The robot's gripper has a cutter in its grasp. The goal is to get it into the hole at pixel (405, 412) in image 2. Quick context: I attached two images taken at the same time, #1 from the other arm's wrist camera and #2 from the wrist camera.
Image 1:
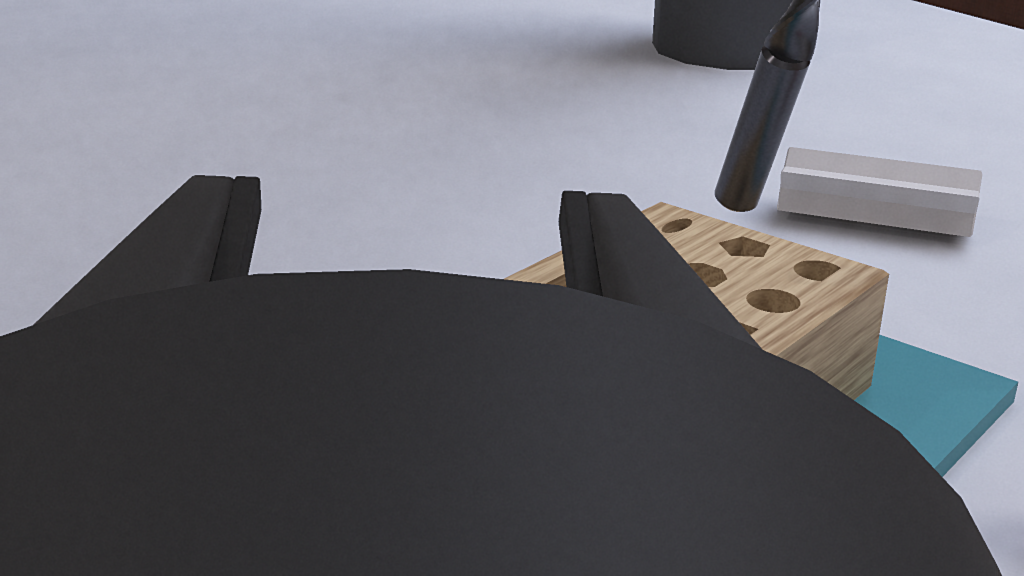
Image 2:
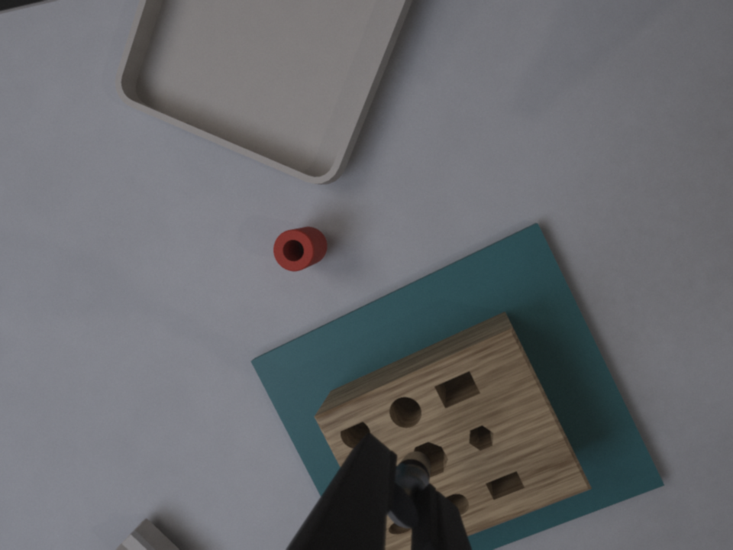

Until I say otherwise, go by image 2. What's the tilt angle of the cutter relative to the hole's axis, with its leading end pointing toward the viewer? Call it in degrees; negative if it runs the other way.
-21

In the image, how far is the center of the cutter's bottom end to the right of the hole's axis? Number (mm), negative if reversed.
7

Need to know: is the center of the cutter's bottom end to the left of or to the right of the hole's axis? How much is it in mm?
7 mm right

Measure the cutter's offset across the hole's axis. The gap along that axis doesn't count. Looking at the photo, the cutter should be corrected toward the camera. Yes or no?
Yes

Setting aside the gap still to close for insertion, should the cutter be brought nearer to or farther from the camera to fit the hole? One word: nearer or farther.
nearer
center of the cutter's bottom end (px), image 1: (735, 199)
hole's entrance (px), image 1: (773, 300)
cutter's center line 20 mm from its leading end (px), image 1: (761, 124)
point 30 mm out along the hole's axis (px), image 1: (789, 165)
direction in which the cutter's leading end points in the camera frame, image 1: [-0.13, 0.69, 0.71]
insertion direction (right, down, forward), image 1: [-0.01, 0.90, 0.44]
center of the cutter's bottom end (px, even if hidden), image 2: (416, 466)
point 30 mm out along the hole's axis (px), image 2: (397, 448)
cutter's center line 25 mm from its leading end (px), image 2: (413, 473)
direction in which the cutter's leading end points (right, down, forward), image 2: [0.12, 0.24, 0.96]
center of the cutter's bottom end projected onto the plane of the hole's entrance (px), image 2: (419, 441)
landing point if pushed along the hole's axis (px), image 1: (726, 284)
